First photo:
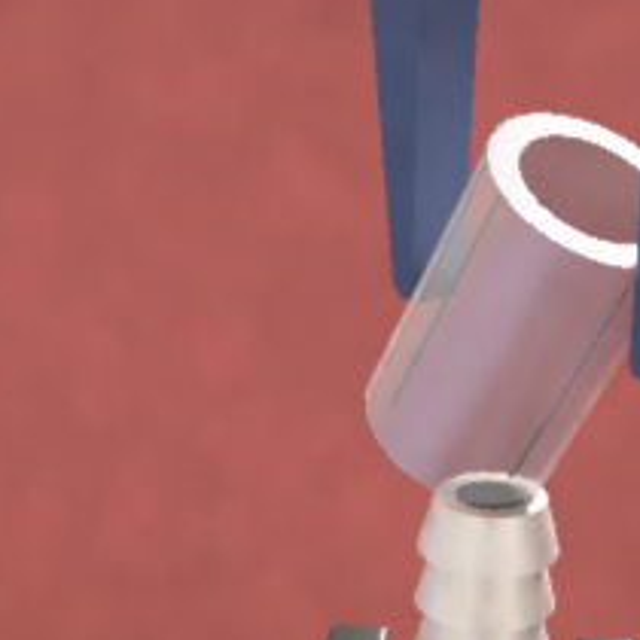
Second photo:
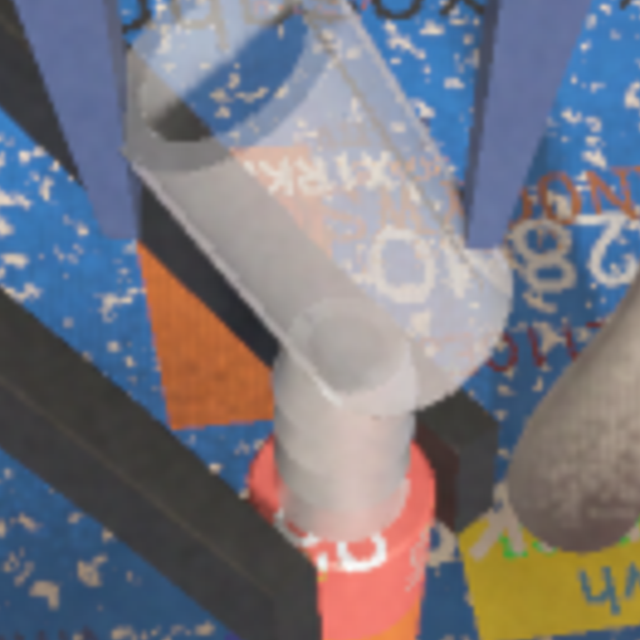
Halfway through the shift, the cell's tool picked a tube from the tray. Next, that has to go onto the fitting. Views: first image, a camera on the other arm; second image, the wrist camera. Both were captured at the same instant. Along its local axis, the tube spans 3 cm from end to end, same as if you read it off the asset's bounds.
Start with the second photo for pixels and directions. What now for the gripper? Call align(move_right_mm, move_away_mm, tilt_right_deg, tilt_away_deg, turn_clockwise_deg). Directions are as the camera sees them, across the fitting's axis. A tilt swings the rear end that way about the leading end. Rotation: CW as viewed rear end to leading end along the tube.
align(-5.3, 0.7, 29, 0, 0)
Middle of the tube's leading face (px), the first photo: (459, 429)
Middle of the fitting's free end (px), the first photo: (490, 495)
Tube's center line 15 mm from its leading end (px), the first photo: (523, 314)
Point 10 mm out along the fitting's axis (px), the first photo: (496, 391)
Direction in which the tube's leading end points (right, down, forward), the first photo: [-0.37, 0.67, 0.64]
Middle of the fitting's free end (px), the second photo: (346, 345)
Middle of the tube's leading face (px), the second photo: (411, 322)
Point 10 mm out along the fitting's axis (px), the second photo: (349, 266)
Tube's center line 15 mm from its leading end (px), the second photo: (324, 202)
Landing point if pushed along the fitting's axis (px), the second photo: (407, 356)
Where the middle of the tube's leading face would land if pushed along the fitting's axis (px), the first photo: (456, 474)
